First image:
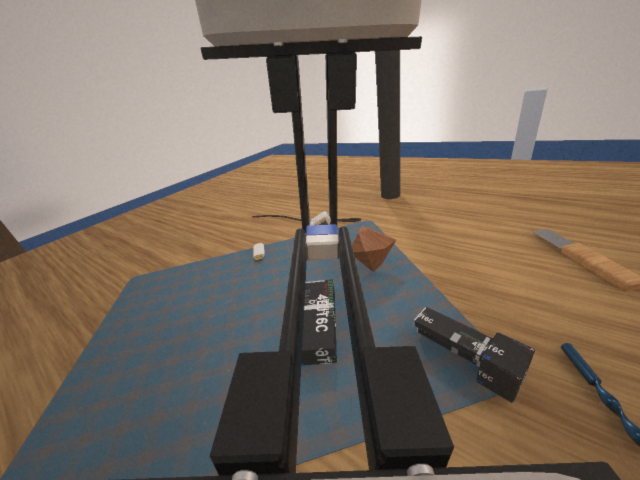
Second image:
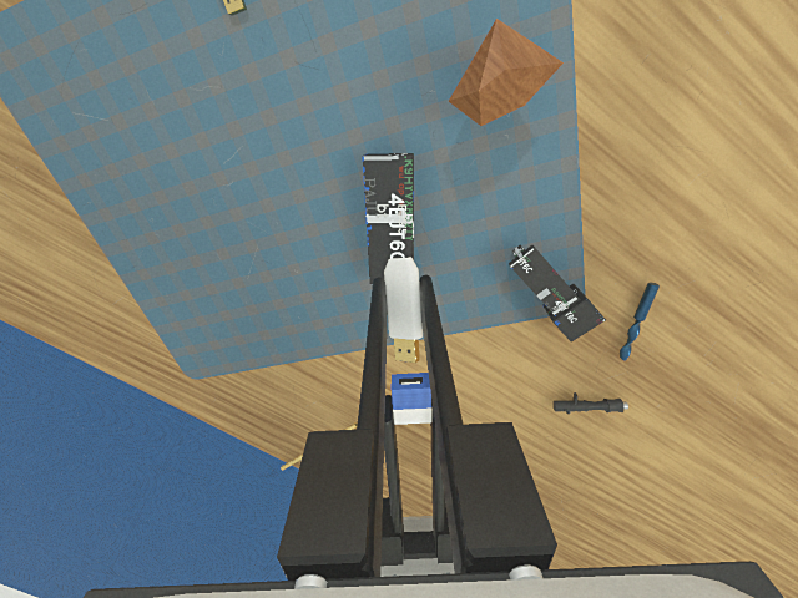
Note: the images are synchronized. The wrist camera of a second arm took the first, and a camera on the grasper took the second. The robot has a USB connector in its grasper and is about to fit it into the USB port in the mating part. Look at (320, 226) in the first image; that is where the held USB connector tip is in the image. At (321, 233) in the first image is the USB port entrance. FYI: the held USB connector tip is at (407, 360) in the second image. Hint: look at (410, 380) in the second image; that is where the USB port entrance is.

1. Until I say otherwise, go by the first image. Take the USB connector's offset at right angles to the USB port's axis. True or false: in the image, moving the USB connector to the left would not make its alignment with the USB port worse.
False
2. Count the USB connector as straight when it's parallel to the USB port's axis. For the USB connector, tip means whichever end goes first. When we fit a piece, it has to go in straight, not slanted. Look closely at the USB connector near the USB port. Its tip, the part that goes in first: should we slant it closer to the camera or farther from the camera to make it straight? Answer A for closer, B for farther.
B
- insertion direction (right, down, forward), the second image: [0.06, 0.90, 0.42]
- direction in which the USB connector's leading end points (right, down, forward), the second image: [0.07, 0.99, 0.13]
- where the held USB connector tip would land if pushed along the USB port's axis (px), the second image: (408, 379)
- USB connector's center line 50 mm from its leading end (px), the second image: (400, 260)
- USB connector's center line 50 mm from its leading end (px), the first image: (319, 218)
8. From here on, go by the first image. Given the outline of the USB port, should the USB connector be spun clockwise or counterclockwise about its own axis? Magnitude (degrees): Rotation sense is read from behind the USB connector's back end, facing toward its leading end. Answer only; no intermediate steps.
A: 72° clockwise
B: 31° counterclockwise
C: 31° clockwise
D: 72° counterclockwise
B
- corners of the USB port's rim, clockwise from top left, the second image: (398, 378), (422, 377), (423, 383), (398, 384)
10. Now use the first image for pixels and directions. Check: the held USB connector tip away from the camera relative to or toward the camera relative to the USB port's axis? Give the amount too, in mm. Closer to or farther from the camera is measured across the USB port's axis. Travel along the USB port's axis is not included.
away, 1.0 mm
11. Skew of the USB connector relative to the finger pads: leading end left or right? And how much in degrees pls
right, 1°
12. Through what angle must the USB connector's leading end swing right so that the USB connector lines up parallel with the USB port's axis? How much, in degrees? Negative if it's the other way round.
-1
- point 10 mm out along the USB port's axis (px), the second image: (409, 364)
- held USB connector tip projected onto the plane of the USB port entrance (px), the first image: (320, 234)
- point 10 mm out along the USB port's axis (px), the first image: (321, 226)
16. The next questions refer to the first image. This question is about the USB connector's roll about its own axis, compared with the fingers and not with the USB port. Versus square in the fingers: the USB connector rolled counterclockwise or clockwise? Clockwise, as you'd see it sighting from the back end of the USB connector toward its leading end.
clockwise
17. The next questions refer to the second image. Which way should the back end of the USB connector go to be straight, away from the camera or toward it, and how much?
Toward the camera, 17 degrees.
